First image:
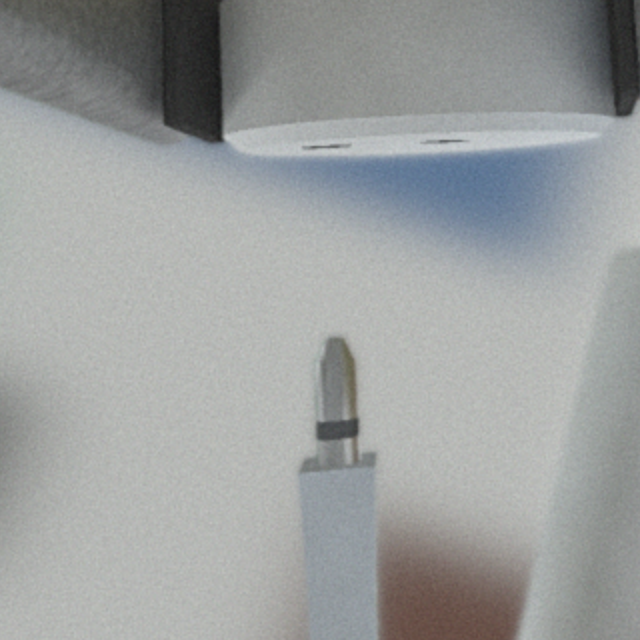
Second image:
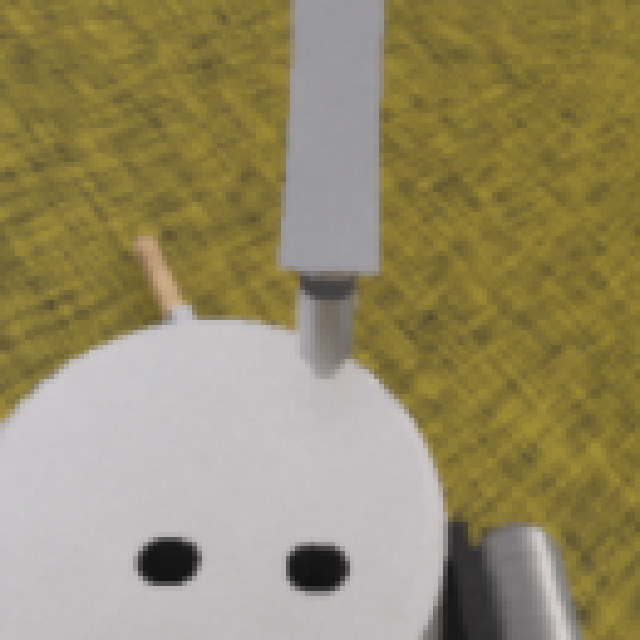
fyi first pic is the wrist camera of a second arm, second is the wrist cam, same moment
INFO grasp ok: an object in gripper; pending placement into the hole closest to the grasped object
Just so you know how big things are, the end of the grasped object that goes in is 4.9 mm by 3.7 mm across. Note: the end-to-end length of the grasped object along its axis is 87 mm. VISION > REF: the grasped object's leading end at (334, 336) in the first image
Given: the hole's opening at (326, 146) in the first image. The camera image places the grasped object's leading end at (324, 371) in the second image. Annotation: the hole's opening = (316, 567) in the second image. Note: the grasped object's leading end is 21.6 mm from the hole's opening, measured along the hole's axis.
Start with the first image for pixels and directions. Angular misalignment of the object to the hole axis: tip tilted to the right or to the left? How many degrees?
0 deg

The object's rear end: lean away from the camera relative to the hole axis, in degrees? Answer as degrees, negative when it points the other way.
0

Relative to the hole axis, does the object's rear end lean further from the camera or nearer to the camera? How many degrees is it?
0 deg

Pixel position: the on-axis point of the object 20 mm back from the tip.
(340, 517)

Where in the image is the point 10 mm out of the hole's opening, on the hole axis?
(330, 234)

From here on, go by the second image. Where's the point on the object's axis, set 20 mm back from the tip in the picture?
(332, 172)

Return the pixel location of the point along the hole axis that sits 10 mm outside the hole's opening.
(320, 478)

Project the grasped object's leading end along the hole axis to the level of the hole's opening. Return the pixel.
(316, 567)

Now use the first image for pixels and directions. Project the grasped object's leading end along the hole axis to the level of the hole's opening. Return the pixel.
(326, 146)

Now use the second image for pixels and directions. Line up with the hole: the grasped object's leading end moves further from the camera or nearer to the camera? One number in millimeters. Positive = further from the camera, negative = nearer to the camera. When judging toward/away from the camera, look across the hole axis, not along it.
0.0
